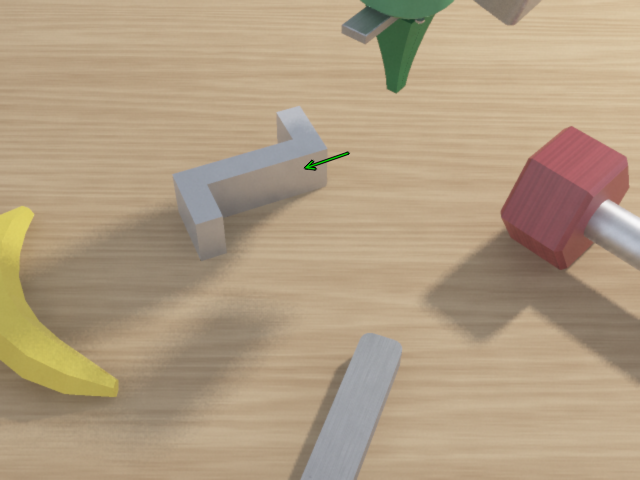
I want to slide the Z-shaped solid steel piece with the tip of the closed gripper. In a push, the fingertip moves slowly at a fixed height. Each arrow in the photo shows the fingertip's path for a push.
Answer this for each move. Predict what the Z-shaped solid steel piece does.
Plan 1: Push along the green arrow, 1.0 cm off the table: It slides along with almost no turn.
